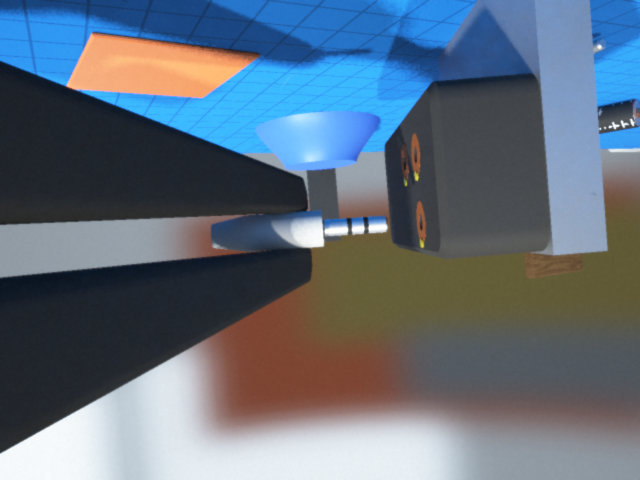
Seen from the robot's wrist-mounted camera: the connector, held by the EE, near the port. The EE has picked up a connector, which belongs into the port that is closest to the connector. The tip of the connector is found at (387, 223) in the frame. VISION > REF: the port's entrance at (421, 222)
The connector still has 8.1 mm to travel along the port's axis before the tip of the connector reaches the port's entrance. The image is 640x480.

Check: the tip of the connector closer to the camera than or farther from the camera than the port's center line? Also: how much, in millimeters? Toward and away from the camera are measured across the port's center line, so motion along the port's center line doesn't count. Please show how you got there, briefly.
Tip at (387, 223), port at (421, 222)
Gap along the axis ≈ 8.1 mm
Pushed straight in, it lands at (425, 220)
Its miss has a component of 4.5 px closer to the camera
Scale that way ≈ 0.9 px/mm
Offset = 4.5 / 0.9 = 5.0 mm
Answer: Closer, 5.0 mm

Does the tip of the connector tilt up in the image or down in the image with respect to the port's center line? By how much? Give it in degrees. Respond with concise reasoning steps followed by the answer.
Tip at (387, 223)
30 mm back along its center line: (246, 233)
If it were straight, that would be at (247, 235)
The difference has a component of 1.8 px up in the image
At about 4.71 px/mm, that's 1.8 / 4.71 = 0.4 mm
Its tail end leans asin(0.4 / 30) = 1° that way, so its tip points down in the image
Answer: Down, 1°
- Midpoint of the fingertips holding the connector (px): (301, 229)
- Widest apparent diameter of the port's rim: 17 px
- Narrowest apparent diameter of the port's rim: 3 px
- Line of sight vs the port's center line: 79°
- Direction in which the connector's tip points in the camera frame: [1.00, -0.07, 0.03]
